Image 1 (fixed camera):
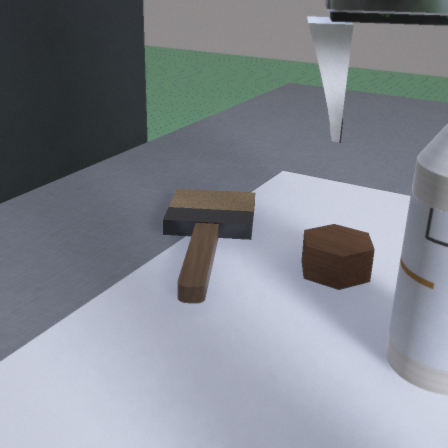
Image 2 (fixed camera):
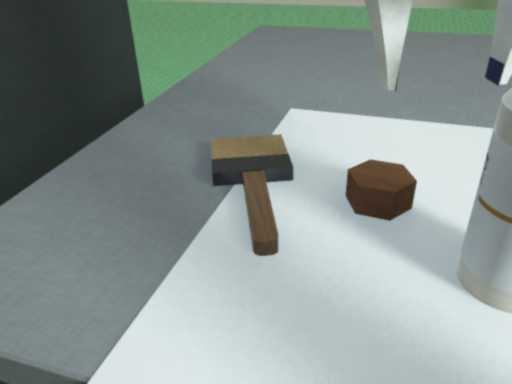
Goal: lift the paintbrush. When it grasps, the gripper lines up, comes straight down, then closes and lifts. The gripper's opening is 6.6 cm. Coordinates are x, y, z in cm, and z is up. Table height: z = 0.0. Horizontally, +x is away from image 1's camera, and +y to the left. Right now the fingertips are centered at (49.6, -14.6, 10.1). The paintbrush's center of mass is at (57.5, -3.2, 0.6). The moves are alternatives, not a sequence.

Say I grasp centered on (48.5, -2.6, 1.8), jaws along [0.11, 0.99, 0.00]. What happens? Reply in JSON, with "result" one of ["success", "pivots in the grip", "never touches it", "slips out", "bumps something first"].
{"result": "never touches it"}

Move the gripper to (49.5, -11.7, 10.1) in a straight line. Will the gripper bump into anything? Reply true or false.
false

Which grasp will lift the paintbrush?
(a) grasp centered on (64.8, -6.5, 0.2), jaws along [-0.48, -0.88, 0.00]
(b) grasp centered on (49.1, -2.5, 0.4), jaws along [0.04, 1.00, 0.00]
(b)

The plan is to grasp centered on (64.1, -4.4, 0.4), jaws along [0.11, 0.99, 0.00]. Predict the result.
A finger hits the paintbrush on the way in.

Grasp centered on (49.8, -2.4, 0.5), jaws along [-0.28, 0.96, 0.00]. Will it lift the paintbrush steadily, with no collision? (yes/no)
yes

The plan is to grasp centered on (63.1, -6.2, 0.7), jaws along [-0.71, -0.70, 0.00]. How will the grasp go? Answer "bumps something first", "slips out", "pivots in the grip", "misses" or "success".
slips out
